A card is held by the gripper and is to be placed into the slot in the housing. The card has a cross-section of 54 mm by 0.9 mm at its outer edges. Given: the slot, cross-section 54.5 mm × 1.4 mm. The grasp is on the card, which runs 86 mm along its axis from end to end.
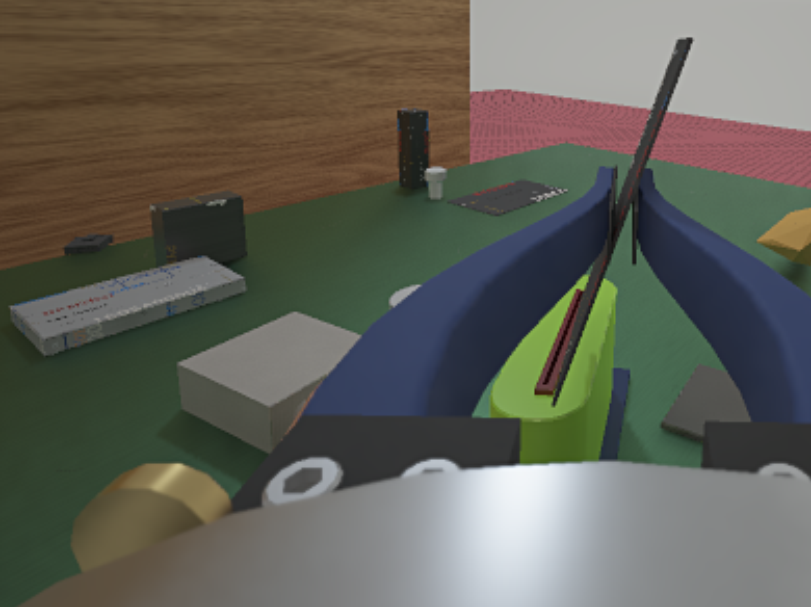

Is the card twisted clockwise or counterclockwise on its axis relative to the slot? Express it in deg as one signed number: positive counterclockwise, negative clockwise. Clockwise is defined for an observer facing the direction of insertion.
3

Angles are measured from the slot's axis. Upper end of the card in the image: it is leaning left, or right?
right

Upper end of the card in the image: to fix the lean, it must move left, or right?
left

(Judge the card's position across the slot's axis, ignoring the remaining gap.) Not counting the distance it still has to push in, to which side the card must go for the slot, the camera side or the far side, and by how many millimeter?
To the far side, 25.5 mm.

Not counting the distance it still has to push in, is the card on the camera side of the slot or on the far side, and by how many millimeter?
On the camera side, 25.5 mm.

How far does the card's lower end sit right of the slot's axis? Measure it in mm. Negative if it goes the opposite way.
1.3

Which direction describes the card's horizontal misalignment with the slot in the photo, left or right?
Right

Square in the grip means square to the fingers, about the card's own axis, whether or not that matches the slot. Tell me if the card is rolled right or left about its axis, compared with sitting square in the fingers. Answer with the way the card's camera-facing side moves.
left

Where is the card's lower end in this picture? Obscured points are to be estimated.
(570, 342)

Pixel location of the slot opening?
(566, 330)

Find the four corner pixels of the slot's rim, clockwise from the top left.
(579, 292), (583, 292), (548, 382), (543, 381)

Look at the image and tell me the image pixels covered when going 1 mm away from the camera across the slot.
1.7

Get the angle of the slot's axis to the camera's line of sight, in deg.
60°

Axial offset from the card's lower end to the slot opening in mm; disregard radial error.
11.2 mm

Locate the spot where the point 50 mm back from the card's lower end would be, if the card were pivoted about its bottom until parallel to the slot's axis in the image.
(576, 161)

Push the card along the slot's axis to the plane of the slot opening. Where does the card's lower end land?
(569, 380)

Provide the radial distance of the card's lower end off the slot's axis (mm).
25.5 mm
